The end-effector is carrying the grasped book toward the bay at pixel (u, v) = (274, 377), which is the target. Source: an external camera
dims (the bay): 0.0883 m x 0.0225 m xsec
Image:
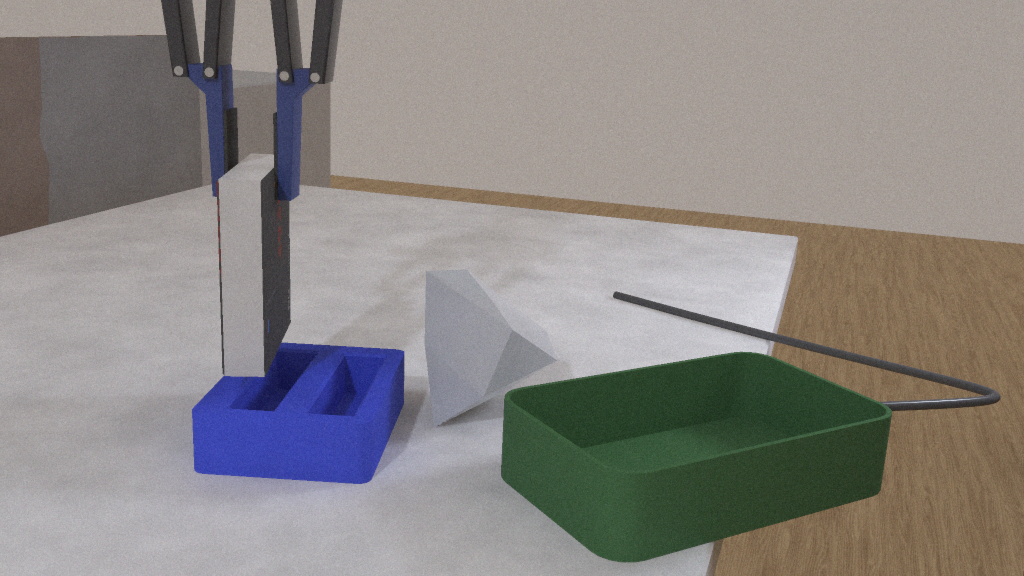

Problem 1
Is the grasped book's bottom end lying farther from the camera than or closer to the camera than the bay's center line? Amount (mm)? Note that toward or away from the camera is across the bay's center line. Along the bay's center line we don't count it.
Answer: farther, 14.2 mm
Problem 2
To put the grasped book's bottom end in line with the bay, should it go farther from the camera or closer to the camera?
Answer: closer
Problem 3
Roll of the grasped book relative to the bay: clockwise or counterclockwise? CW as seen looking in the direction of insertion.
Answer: counterclockwise
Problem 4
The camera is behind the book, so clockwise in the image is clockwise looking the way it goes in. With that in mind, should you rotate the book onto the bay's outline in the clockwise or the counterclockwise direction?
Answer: Rotate it in the clockwise direction.
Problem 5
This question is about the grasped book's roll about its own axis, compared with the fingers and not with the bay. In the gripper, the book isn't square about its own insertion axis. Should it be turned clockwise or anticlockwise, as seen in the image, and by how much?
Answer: clockwise, 7°
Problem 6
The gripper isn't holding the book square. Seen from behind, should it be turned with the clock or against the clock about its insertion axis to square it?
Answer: It should be turned with the clock.
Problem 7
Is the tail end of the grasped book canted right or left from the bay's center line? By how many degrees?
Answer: 0°
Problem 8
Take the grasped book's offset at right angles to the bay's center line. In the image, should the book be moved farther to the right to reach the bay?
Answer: Yes
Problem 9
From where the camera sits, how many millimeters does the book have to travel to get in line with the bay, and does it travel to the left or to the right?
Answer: 7.7 mm, to the right
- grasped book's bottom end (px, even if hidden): [259, 348]
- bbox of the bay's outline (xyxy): [226, 349, 316, 410]
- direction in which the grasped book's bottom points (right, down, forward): [-0.04, 0.96, 0.26]
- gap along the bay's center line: 11.4 mm
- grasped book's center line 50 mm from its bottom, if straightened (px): [257, 256]
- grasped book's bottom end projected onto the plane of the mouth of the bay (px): [259, 368]
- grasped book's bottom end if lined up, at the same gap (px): [274, 356]
